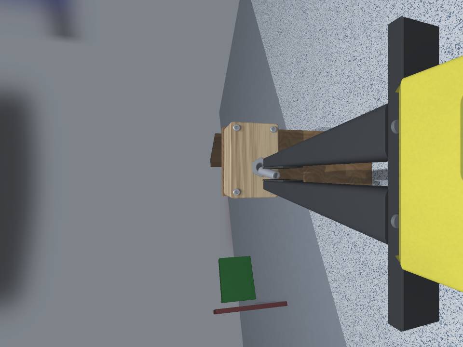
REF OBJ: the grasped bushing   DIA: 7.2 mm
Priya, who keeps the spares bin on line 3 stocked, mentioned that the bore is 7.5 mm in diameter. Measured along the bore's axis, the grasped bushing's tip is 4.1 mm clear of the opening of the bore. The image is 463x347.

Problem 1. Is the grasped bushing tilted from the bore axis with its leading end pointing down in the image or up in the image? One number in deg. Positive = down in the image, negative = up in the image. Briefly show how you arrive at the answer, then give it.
Leading end at (261, 170)
20 mm back along its center line: (276, 175)
If it were straight, that would be at (269, 170)
The difference has a component of 5.6 px down in the image
At about 1.26 px/mm, that's 5.6 / 1.26 = 4.4 mm
Its tail end leans asin(4.4 / 20) = 13° that way, so its leading end points up in the image
Answer: -13
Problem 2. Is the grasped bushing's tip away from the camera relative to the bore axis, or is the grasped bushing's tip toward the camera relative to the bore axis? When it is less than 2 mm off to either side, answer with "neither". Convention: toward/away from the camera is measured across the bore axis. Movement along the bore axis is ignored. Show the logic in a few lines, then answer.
Leading end at (261, 170), bore at (260, 167)
Gap along the axis ≈ 4.1 mm
Pushed straight in, it lands at (260, 170)
Its miss has a component of 0.8 px toward the camera
Scale that way ≈ 1.08 px/mm
Offset = 0.8 / 1.08 = 0.7 mm
Answer: neither
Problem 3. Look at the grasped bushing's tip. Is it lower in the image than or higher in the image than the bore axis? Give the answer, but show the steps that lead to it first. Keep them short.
Leading end at (261, 170), bore at (260, 167)
Gap along the axis ≈ 4.1 mm
Pushed straight in, it lands at (260, 170)
Its miss has a component of 3.5 px down in the image
Scale that way ≈ 1.13 px/mm
Offset = 3.5 / 1.13 = 3.1 mm
Answer: lower
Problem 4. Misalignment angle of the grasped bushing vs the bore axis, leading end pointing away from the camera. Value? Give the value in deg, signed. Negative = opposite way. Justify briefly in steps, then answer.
Leading end at (261, 170)
20 mm back along its center line: (276, 175)
If it were straight, that would be at (269, 170)
The difference has a component of 6.6 px away from the camera
At about 1.19 px/mm, that's 6.6 / 1.19 = 5.5 mm
Its tail end leans asin(5.5 / 20) = 16° that way, so its leading end points toward the camera
Answer: -16
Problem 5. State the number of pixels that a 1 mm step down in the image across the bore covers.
1.1
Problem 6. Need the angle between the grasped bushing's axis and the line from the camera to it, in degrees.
37°
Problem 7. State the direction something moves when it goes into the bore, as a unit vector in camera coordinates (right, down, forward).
[-0.20, 0.00, 0.98]
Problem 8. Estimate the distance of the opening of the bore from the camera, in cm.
21.5 cm
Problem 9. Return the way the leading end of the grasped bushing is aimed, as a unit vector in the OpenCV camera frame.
[-0.47, -0.21, 0.86]
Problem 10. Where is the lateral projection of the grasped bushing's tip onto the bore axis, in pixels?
(262, 167)
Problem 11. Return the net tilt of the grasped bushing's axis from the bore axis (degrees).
21°
